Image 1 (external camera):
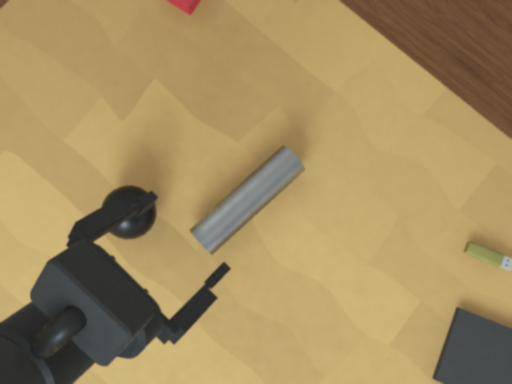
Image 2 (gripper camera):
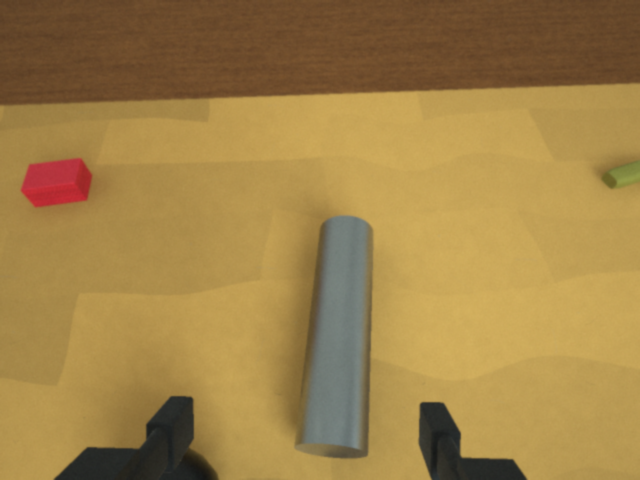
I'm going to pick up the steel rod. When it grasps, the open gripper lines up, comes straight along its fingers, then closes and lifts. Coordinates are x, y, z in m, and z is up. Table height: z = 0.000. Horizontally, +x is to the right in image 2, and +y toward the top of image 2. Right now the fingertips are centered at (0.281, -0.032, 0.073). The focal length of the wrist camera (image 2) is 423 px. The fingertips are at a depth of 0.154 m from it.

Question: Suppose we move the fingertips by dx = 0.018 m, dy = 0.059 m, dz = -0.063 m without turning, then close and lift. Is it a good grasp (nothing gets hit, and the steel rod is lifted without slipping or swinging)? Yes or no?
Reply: Yes

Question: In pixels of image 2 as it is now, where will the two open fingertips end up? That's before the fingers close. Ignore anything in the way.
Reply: (273, 335) and (418, 338)
